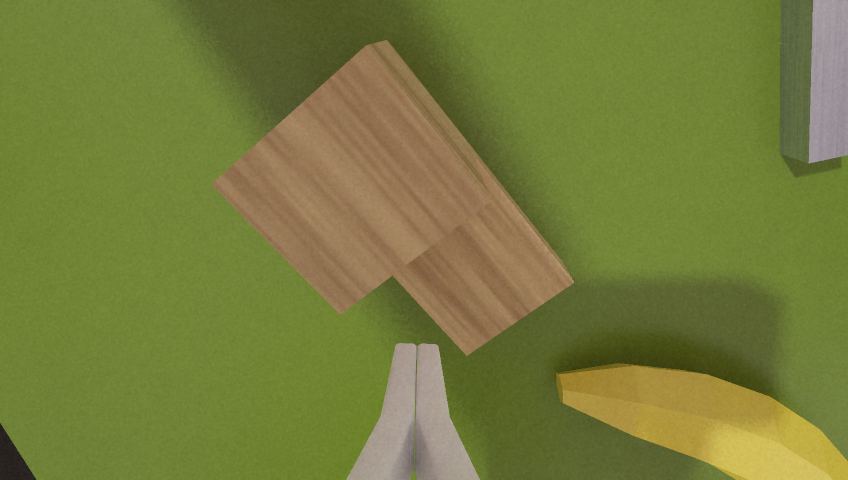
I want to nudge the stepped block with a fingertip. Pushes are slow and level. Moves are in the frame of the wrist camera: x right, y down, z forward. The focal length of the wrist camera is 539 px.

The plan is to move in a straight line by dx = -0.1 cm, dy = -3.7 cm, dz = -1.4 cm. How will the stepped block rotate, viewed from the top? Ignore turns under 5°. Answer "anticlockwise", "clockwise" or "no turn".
no turn
